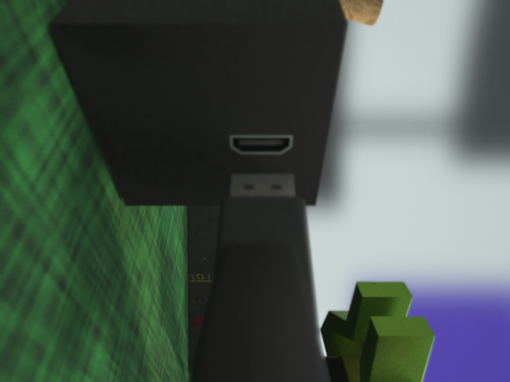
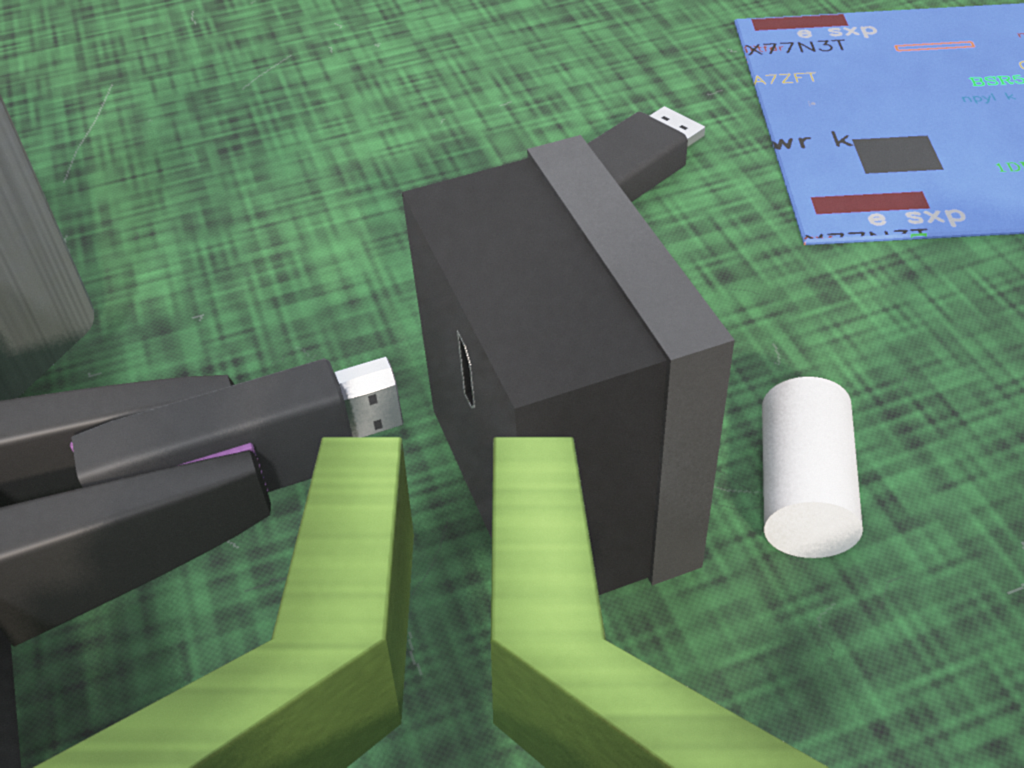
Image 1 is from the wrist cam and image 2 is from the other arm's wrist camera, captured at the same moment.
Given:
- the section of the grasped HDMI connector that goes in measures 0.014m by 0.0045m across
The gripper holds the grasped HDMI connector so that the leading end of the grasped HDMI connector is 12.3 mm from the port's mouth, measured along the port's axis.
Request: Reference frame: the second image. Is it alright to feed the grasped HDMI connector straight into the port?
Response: Yes. It's lined up and straight, so slide it straight in.
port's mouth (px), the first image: x=261, y=144
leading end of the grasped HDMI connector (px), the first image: x=262, y=180
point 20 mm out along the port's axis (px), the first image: x=261, y=205
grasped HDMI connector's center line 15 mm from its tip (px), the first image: x=262, y=233
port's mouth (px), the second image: x=466, y=374
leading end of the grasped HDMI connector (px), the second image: x=396, y=395
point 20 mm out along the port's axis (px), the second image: x=351, y=409
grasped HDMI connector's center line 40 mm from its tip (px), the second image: x=153, y=469
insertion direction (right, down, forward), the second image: [0.93, -0.29, 0.21]
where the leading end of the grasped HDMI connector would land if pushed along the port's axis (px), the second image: x=466, y=373
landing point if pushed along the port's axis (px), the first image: x=262, y=144
